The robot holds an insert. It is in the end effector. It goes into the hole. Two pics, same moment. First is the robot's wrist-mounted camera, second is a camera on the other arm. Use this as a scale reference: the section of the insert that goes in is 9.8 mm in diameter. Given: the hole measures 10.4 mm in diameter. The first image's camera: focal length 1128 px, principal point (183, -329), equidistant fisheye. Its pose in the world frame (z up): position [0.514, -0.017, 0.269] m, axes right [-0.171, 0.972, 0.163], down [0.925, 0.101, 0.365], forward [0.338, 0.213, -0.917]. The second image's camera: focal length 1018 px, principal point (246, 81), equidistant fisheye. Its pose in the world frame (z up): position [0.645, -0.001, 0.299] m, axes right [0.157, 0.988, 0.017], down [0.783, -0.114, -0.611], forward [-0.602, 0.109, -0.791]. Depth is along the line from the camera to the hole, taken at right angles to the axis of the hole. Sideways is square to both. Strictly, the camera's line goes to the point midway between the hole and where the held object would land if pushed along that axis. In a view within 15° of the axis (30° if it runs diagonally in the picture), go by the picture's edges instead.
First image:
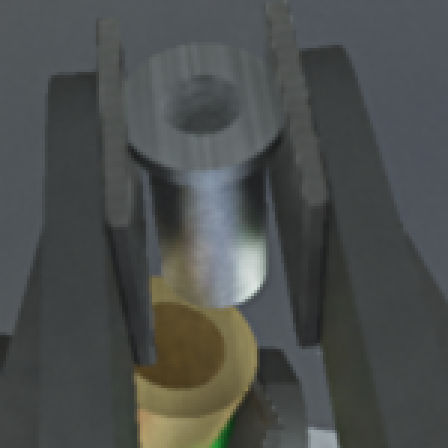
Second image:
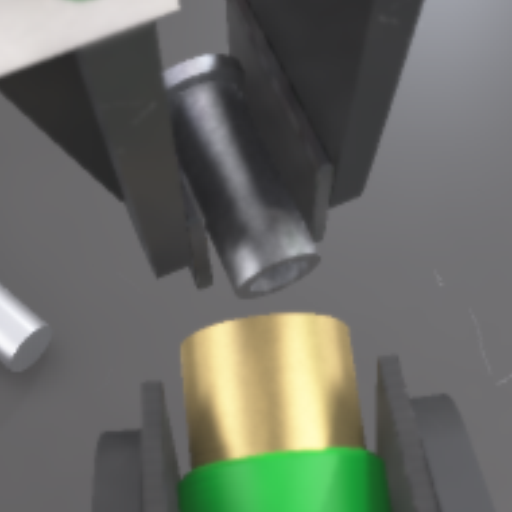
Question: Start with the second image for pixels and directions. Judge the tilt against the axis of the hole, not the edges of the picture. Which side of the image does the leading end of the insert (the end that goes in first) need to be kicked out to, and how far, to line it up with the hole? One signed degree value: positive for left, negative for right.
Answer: 17°

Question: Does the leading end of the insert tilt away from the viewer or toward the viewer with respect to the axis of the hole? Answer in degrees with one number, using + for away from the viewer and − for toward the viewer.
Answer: 3

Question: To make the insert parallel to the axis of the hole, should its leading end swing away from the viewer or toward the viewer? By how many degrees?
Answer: 3° toward

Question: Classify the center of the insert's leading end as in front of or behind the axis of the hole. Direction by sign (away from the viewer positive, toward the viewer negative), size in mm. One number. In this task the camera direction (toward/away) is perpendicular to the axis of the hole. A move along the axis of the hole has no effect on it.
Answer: 4.5

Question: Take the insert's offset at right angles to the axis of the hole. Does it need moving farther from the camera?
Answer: No.

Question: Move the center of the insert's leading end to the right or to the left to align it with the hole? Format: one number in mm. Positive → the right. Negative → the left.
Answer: -2.2

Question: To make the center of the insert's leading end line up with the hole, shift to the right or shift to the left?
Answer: Left

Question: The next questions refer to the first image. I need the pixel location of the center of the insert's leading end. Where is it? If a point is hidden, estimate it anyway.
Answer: (214, 263)

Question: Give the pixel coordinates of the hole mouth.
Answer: (173, 345)

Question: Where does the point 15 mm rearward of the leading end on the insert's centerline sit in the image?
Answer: (207, 174)

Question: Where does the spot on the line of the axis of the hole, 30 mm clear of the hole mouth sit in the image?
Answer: (260, 158)

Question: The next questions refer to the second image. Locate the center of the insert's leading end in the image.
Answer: (278, 276)

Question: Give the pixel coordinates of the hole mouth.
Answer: (264, 342)

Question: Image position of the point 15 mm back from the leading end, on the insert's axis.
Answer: (223, 159)

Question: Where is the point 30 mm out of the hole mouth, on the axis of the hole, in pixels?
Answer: (234, 84)

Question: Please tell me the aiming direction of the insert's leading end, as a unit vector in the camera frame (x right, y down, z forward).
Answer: [0.39, 0.79, -0.46]

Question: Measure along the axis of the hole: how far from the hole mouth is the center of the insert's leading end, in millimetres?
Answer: 8.4 mm

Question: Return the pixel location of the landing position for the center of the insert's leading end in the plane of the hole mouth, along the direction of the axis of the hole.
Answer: (288, 352)

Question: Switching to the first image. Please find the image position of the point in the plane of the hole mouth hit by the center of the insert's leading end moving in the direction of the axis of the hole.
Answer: (193, 309)

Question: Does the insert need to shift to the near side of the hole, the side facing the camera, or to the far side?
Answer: near

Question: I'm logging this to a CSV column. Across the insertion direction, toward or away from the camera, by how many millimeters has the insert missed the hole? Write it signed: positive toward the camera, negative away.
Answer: -5.0
